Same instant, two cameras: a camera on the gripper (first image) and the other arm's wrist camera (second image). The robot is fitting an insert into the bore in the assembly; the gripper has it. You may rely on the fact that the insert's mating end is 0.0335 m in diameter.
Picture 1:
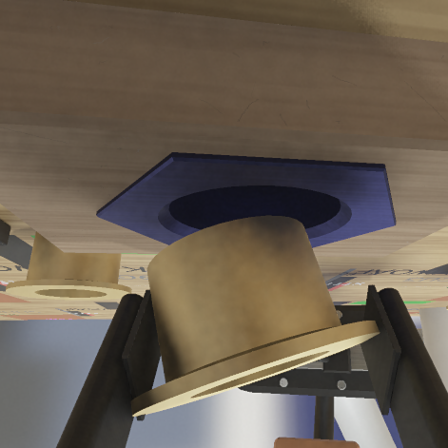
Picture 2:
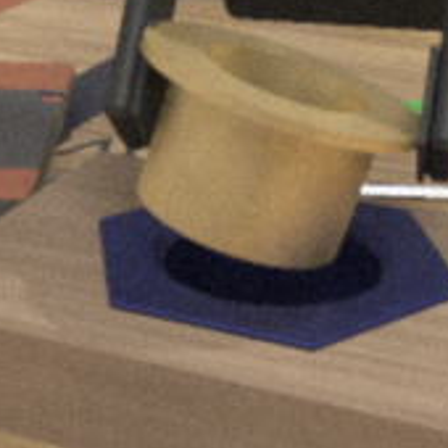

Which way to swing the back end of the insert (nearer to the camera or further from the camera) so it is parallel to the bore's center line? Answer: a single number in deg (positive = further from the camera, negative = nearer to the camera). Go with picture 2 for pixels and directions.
-2.9
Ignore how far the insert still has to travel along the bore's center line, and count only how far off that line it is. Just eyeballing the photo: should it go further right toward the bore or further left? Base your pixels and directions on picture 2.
It should go further right.
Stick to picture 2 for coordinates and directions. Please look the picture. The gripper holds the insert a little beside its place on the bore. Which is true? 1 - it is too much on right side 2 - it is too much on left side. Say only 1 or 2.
2
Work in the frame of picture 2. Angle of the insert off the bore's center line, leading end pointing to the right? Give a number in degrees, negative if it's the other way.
-16.4
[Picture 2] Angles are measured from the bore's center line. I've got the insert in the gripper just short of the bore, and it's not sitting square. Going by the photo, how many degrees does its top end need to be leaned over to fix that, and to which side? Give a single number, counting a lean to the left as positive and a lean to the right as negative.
16.4°
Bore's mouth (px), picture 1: x=255, y=221
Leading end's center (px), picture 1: x=229, y=254
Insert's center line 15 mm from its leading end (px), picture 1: x=248, y=326
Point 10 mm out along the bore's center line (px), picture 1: x=256, y=269
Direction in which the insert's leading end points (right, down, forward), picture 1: [-0.29, -0.84, 0.46]
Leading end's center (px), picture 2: x=237, y=217
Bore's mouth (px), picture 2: x=273, y=251
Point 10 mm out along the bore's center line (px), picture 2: x=276, y=193
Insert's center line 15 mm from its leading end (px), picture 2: x=268, y=130
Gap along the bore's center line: 0.63 cm
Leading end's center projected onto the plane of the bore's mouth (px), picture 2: x=236, y=253
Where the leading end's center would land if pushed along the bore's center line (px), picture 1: x=229, y=225
